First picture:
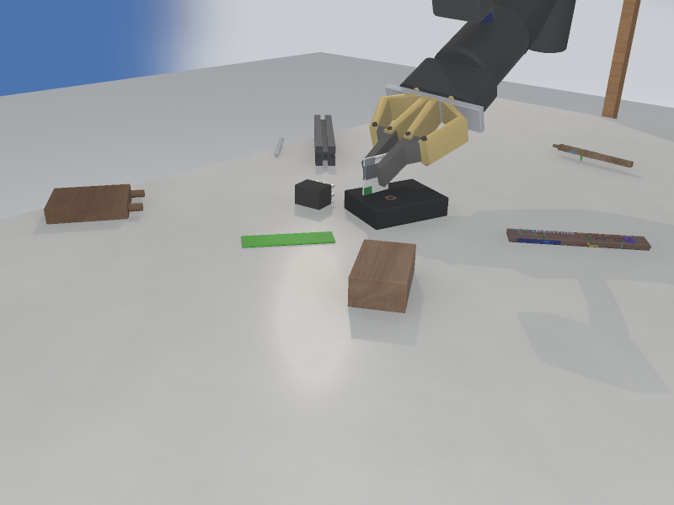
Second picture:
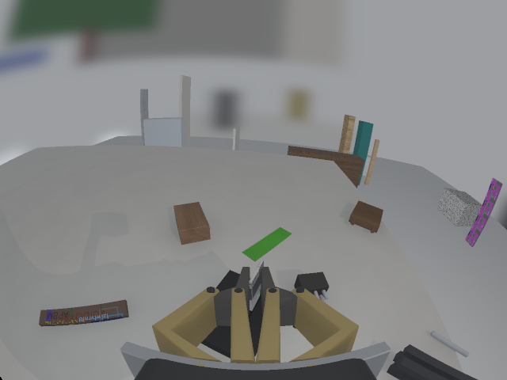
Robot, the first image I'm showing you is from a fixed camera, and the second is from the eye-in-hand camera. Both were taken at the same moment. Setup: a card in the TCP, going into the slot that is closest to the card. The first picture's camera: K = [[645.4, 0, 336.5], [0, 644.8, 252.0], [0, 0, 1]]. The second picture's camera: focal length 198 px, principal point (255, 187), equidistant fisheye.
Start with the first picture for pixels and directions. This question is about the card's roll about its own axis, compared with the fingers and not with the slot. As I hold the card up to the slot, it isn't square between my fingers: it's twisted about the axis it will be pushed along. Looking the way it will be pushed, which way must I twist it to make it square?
Counterclockwise
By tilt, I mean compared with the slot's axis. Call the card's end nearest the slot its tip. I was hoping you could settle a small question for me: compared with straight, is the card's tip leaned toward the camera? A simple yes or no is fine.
No
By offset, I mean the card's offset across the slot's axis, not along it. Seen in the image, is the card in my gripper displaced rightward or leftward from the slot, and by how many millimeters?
Leftward, 4.2 mm
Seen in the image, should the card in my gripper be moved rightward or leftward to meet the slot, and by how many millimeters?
Rightward, 4.2 mm
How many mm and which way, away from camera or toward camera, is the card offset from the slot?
3.4 mm toward the camera.
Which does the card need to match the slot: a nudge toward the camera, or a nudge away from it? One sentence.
It needs a nudge away from the camera.
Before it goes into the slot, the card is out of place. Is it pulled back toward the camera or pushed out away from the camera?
Pulled back
